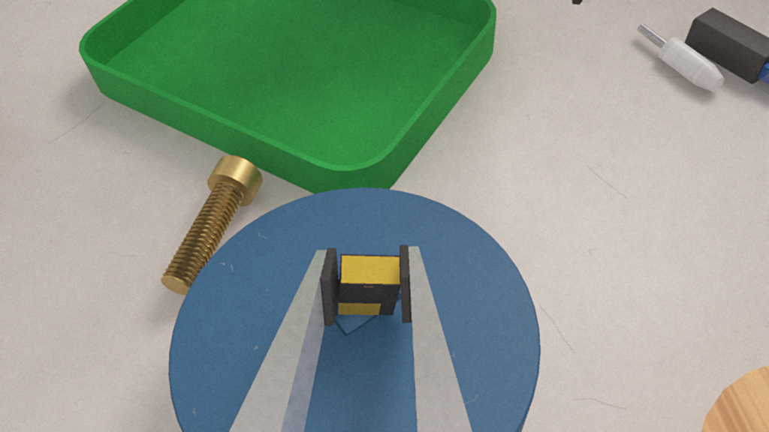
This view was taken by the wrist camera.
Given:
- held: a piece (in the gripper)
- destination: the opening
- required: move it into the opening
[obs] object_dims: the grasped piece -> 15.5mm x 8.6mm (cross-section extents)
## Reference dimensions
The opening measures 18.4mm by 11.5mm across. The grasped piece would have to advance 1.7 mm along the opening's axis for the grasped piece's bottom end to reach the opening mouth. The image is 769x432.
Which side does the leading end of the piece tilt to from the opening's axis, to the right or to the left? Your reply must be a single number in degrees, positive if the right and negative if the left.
-7
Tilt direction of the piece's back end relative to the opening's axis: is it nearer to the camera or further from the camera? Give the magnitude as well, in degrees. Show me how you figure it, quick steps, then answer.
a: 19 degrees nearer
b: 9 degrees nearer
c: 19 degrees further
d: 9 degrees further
Leading end at [365, 301]
20 mm back along its center line: [370, 272]
If it were straight, that would be at [359, 263]
The difference has a component of 10.2 px nearer to the camera
At about 3.23 px/mm, that's 10.2 / 3.23 = 3.2 mm
Its back end leans asin(3.2 / 20) = 9° that way, so its leading end points further from the camera
Answer: b
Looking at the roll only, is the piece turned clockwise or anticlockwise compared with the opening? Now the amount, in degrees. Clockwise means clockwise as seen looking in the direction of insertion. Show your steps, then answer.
Across its leading end, its midline runs from [338, 300] to [392, 301]
Matched to the opening, that would run from [343, 315] to [387, 287]
So it's rolled about 35° clockwise
Answer: 35 degrees clockwise
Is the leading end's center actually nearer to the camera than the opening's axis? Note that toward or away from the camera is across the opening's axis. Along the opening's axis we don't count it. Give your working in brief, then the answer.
Leading end at [365, 301], opening at [361, 300]
Gap along the axis ≈ 1.7 mm
Pushed straight in, it lands at [366, 304]
Its miss has a component of 3.9 px nearer to the camera
Scale that way ≈ 3.02 px/mm
Offset = 3.9 / 3.02 = 1.3 mm
Answer: yes
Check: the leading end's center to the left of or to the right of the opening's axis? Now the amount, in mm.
1.0 mm right
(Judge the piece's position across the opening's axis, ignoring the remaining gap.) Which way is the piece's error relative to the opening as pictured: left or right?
Right
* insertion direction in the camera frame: [0.05, 0.60, 0.80]
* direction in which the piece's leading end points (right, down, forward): [-0.09, 0.48, 0.87]
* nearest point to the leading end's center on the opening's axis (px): [361, 297]
